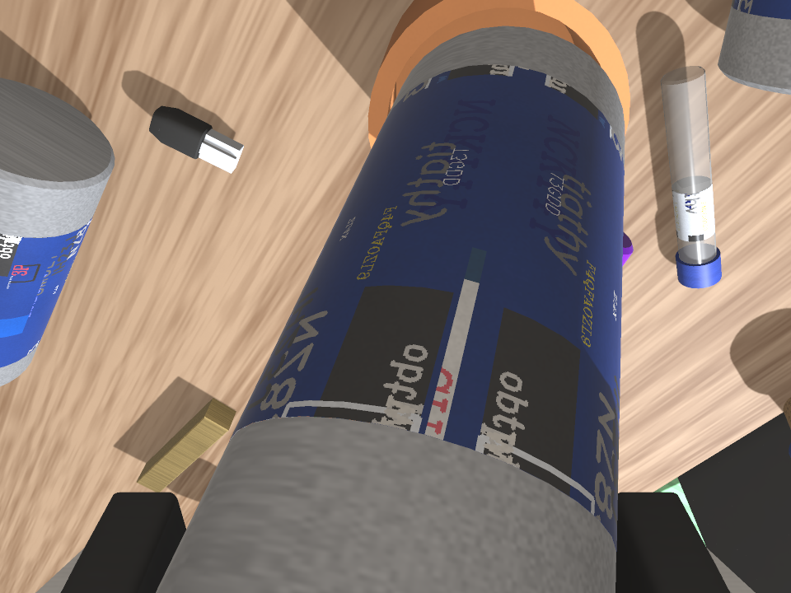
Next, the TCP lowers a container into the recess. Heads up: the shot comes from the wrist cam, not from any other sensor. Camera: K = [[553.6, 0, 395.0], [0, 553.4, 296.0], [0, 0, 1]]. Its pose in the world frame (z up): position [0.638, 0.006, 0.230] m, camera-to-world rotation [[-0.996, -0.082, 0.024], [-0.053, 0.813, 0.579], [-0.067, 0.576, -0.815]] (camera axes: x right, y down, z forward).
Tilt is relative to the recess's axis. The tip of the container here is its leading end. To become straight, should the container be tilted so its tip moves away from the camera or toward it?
It should be tilted so its tip moves away from the camera.

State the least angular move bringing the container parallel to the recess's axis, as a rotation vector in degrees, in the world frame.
[16, -11, 0]

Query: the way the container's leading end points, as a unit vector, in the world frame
[-0.18, -0.28, -0.94]

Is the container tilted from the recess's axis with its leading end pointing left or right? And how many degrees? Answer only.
right, 16.1°

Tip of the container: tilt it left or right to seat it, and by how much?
Left by 16.1°

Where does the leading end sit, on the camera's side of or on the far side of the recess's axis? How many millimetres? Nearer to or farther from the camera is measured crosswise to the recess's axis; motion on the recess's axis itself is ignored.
camera's side, 2.6 mm

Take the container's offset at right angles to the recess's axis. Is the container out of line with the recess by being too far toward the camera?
Yes

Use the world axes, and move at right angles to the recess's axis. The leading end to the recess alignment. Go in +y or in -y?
+y

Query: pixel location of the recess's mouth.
[495, 129]

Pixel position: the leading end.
[503, 136]

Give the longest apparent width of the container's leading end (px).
214 px

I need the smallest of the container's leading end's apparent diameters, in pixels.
184 px

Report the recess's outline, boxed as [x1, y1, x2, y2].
[387, 7, 609, 226]

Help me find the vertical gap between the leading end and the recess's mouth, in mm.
15.0 mm

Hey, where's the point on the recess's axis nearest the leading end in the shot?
[499, 146]

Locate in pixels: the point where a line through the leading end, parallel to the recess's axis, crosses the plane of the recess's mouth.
[499, 119]
